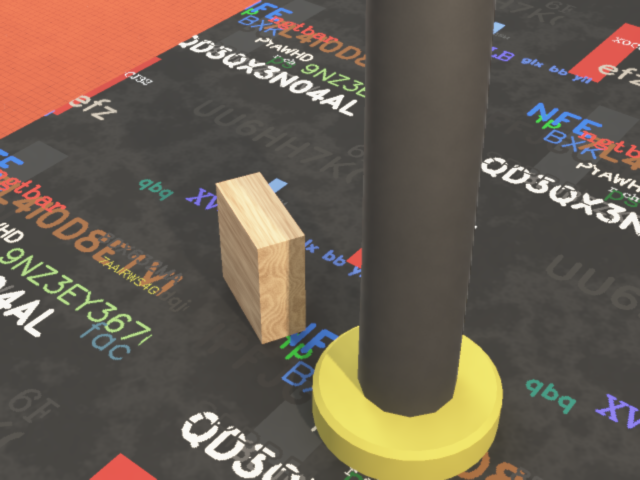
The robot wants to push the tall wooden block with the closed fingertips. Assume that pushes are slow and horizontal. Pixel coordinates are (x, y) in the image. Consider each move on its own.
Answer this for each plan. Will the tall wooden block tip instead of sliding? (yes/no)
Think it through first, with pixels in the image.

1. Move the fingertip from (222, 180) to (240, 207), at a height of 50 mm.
Center of mass: (260, 257)
The push is 50 mm up, and the edge of the base is 29 mm past the center of mass.
Tipping takes table friction over about 0.6, and most tables have less.
Answer: no

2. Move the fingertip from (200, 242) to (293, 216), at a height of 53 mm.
Center of mass: (260, 257)
The push is 53 mm up, and the edge of the base is 12 mm past the center of mass.
Tipping takes table friction over about 0.2, and most tables have more.
Answer: yes

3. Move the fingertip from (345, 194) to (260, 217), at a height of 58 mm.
Center of mass: (260, 257)
The push is 58 mm up, and the edge of the base is 12 mm past the center of mass.
Tipping takes table friction over about 0.2, and most tables have more.
Answer: yes

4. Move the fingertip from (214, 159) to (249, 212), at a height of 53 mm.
Center of mass: (260, 257)
The push is 53 mm up, and the edge of the base is 29 mm past the center of mass.
Tipping takes table friction over about 0.5, and most tables have less.
Answer: no

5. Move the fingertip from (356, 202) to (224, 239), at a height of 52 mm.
Center of mass: (260, 257)
The push is 52 mm up, and the edge of the base is 12 mm past the center of mass.
Tipping takes table friction over about 0.2, and most tables have more.
Answer: yes
